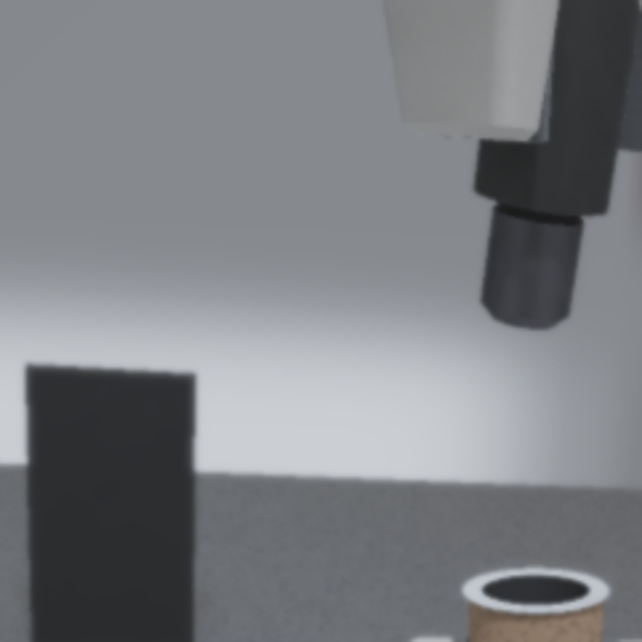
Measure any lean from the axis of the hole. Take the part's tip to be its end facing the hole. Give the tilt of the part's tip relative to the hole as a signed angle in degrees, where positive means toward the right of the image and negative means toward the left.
-8°
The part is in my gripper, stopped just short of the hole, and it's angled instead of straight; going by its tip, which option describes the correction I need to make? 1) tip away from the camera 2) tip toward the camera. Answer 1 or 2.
2
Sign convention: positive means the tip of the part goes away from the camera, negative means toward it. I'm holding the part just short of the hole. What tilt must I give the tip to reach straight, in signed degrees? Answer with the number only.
-6
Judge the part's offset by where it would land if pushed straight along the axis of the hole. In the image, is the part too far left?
Yes
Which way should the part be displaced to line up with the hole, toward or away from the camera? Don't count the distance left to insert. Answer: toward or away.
toward
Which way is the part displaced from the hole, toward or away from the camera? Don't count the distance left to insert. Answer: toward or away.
away
